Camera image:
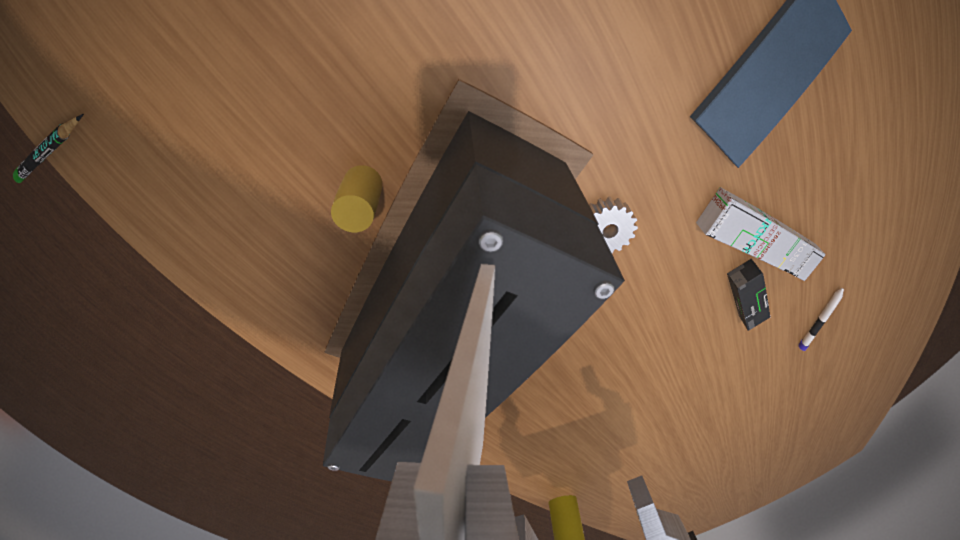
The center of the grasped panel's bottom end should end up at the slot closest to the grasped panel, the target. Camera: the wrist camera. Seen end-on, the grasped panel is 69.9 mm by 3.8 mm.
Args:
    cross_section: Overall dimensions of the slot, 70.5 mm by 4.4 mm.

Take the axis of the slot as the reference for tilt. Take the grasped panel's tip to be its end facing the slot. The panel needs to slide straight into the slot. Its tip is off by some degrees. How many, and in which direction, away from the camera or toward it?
16.9 degrees, away from the camera.

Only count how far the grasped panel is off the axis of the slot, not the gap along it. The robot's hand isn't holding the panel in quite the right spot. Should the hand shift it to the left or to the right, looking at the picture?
It should shift it to the left.

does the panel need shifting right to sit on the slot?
no

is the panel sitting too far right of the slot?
yes

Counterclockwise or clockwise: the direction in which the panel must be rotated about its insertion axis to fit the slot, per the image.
clockwise

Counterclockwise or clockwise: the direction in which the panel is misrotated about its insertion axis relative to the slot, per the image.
counterclockwise

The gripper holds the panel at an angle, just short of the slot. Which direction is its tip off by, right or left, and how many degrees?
Right, 10.0 degrees

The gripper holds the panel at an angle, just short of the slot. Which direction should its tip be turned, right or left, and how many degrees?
Left, 10.0 degrees

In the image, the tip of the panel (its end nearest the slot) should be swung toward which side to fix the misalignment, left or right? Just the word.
left

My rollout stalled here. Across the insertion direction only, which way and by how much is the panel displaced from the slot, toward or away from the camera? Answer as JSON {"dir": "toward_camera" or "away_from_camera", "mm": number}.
{"dir": "toward_camera", "mm": 14}

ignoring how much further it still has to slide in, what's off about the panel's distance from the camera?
it's too close

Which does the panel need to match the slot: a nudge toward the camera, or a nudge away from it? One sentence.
It needs a nudge away from the camera.
